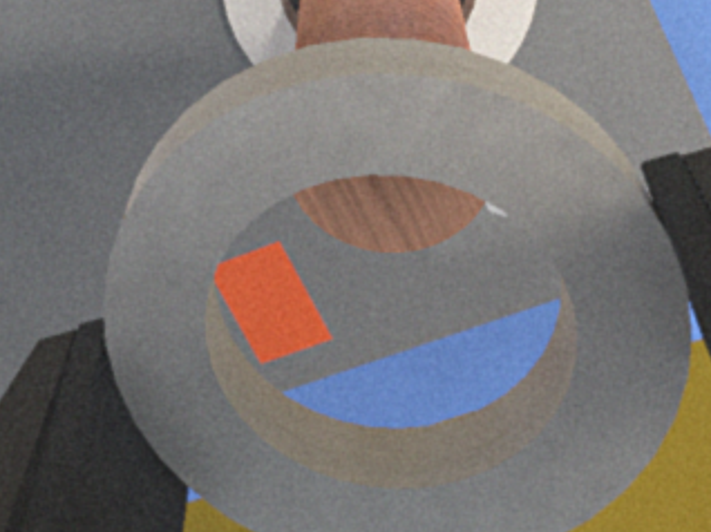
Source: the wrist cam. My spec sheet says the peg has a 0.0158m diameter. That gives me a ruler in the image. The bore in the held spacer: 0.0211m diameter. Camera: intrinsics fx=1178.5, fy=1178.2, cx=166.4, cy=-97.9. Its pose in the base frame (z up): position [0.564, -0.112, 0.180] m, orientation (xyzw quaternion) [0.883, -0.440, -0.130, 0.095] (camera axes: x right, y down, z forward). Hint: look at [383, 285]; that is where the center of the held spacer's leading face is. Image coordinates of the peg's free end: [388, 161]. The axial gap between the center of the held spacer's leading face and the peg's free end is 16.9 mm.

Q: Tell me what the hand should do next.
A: It's lined up and straight, so guide it straight on.
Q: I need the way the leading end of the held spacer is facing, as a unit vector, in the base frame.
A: [0.00, 0.00, -1.00]
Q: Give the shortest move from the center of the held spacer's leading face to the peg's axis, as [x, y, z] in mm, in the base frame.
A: [0.0, -1.1, 0.0]
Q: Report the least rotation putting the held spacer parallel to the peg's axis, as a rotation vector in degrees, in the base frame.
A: [0, 0, 0]
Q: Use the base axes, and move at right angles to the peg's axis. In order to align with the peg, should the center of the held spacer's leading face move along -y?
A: yes
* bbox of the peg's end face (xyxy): [284, 65, 495, 252]
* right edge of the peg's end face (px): [495, 159]
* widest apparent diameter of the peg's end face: 212 px
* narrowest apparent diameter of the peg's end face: 186 px
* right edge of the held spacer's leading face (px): [667, 284]
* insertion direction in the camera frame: [0.15, -0.28, 0.95]
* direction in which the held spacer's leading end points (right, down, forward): [0.15, -0.28, 0.95]
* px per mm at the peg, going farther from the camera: 11.9
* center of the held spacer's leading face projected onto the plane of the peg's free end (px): [377, 153]
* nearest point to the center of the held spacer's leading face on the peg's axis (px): [397, 295]
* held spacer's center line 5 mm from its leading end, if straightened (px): [386, 336]
